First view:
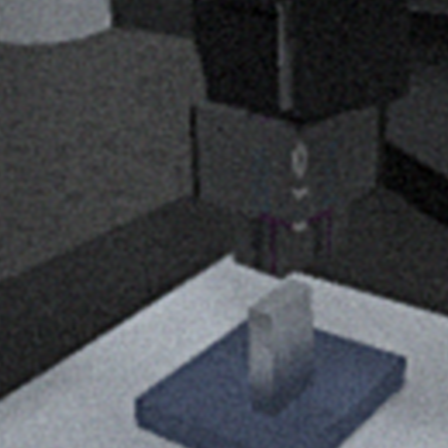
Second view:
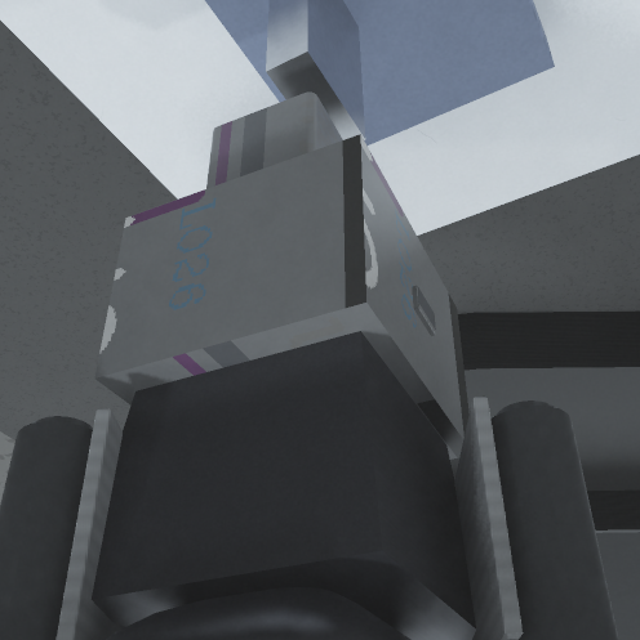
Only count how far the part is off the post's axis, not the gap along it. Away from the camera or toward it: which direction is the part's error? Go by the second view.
Away from the camera.
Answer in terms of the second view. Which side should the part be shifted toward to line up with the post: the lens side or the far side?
the lens side
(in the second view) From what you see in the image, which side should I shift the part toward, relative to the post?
The right
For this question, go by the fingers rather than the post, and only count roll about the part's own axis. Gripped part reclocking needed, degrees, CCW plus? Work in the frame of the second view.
-23°
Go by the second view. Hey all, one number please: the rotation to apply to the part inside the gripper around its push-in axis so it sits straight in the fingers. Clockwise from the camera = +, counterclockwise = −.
23°
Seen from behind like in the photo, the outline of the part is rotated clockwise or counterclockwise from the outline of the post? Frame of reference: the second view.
clockwise
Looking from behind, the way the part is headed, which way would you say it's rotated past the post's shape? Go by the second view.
Clockwise.
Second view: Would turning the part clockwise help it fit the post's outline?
No.
